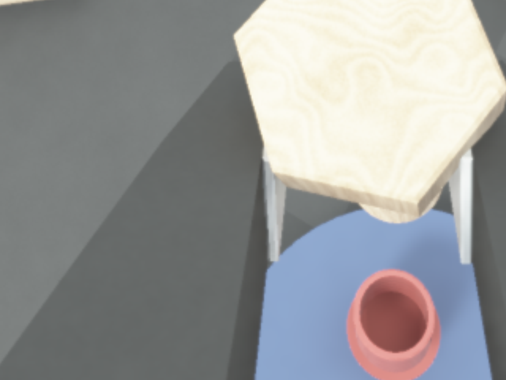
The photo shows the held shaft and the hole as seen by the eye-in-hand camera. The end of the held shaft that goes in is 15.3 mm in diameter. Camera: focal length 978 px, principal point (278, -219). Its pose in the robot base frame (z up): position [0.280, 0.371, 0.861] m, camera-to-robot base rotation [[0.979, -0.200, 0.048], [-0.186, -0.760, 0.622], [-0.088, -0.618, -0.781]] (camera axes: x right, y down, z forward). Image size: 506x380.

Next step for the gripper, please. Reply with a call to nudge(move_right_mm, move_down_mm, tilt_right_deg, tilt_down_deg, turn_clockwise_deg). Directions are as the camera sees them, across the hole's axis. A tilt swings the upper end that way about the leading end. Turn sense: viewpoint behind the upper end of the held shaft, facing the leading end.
nudge(-0.3, 4.8, 3, -7, 0)

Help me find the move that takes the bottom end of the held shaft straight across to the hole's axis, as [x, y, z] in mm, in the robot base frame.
[-1.2, -4.6, 0.0]

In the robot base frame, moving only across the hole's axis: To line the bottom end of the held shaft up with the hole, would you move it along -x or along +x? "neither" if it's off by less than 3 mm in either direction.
neither

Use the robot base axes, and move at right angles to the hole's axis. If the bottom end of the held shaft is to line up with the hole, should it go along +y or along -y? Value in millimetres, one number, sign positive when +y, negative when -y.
-4.6

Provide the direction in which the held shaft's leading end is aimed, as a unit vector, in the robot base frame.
[0.08, 0.11, -0.99]
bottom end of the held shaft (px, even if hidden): (395, 171)
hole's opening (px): (393, 313)
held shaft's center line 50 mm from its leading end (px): (376, 97)
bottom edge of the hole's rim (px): (396, 352)
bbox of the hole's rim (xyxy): [359, 275, 428, 352]
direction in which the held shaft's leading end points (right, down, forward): [0.15, 0.51, 0.85]
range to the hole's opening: 25.5 cm
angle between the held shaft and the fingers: 44°

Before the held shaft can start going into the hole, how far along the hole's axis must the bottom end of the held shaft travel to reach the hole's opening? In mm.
Hard to tell when looking along the axis: about 78 to 105 mm. A look from the side would help.
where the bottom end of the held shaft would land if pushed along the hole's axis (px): (393, 290)
